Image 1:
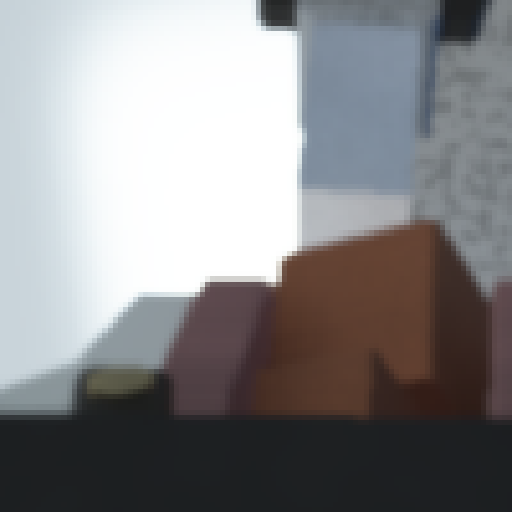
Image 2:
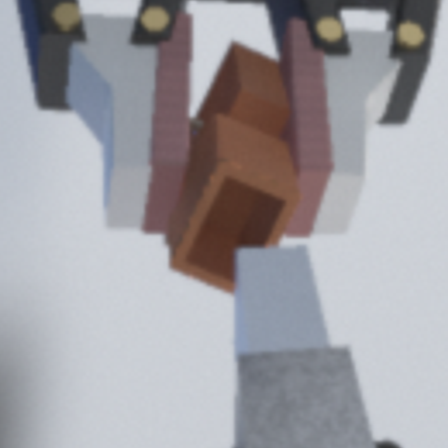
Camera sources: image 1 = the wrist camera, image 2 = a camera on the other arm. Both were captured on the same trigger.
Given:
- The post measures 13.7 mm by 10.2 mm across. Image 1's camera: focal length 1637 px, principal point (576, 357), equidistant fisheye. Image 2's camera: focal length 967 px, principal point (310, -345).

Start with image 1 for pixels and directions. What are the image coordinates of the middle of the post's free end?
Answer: (350, 244)
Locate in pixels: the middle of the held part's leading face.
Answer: (397, 297)
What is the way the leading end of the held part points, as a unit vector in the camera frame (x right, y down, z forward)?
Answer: [-0.02, -0.82, 0.57]
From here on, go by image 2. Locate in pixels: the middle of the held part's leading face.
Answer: (235, 231)
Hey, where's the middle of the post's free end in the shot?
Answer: (270, 293)
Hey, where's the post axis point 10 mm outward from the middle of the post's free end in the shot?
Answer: (263, 249)
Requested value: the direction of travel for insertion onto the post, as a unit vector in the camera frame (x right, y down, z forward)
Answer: [0.15, 0.03, -0.99]
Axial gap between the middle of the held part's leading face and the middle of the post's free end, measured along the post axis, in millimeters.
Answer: 8.8 mm
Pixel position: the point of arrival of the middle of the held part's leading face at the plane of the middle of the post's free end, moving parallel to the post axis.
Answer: (240, 269)
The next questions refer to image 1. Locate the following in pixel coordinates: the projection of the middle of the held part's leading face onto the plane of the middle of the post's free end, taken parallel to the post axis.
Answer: (402, 218)
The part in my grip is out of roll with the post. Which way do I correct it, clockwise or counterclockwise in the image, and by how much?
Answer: Clockwise, by 25°.
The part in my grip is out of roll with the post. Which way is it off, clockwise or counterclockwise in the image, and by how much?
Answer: Counterclockwise, by 25°.
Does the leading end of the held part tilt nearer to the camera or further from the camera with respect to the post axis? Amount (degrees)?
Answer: 2° nearer
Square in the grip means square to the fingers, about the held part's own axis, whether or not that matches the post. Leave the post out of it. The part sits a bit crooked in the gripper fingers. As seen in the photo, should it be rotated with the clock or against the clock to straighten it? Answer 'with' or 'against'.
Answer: with
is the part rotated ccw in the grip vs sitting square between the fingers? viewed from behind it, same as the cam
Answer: yes
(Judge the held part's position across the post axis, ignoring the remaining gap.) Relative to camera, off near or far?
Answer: Near
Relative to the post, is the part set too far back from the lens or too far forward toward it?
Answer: Too far forward toward the lens, 3.9 mm.
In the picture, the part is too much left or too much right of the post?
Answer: Too much right
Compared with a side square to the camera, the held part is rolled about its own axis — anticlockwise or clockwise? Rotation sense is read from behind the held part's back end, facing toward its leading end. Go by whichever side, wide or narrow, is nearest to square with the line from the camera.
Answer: Anticlockwise
